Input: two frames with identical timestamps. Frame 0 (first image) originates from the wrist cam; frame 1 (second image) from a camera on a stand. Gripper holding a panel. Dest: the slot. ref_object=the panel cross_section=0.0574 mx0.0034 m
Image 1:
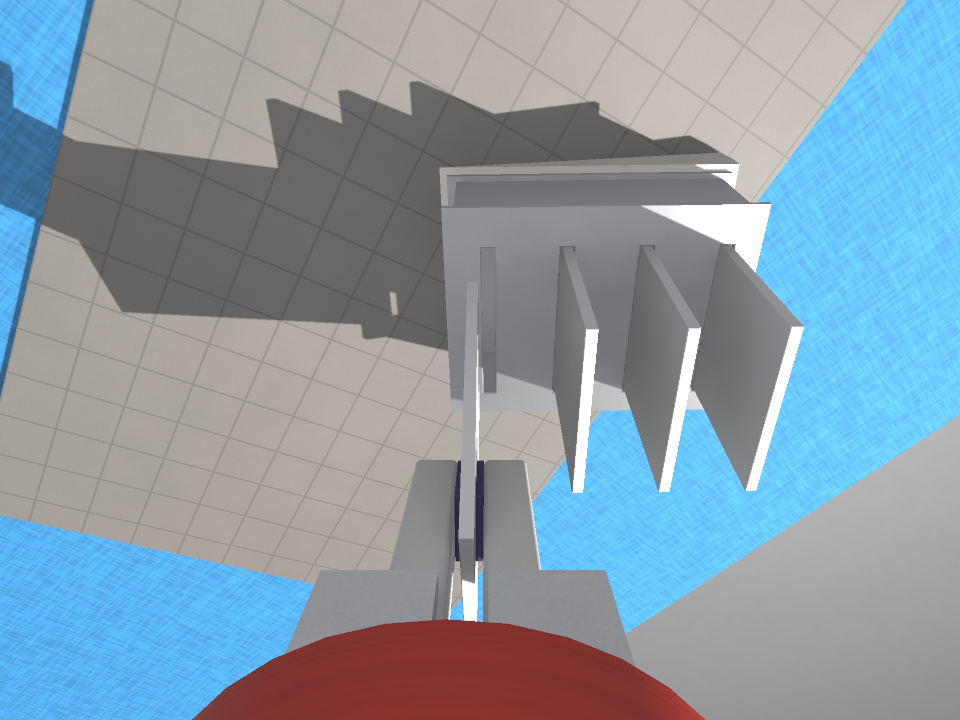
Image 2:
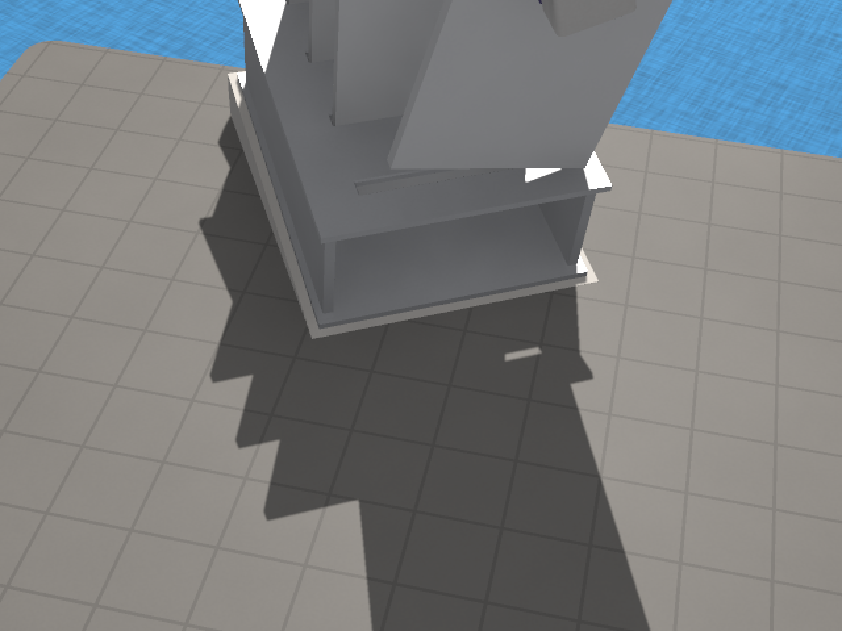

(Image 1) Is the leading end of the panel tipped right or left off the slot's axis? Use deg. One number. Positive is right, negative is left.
+0.1
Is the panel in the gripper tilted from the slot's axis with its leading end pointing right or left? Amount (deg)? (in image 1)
Right, 0.1°
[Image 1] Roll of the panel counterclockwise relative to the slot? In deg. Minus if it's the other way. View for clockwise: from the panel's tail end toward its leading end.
-0.6
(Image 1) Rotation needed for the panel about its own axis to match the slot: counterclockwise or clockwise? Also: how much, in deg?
Counterclockwise, 0.6°
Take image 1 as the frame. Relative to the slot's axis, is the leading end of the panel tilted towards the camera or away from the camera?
Towards
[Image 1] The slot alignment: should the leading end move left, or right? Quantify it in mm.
Right, 5.2 mm
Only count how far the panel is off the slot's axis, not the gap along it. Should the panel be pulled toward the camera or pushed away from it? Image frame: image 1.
pulled
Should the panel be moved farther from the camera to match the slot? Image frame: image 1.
No
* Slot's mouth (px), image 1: (488, 325)
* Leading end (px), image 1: (474, 347)
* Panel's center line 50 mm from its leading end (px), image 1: (471, 462)
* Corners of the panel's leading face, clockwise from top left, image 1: (467, 281), (478, 281), (479, 401), (470, 401)
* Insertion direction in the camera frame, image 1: [0.00, -0.53, 0.85]
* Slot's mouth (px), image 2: (461, 169)
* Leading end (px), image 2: (488, 164)
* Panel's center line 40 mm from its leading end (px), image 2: (541, 46)
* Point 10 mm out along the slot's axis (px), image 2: (465, 143)
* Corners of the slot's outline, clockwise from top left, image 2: (355, 181), (559, 146), (565, 158), (359, 194)
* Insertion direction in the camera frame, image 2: [-0.08, 0.61, 0.79]
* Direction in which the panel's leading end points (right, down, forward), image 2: [-0.28, 0.63, 0.72]
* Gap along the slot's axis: 6.2 mm
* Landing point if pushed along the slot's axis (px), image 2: (486, 180)
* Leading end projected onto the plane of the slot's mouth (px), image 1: (474, 338)
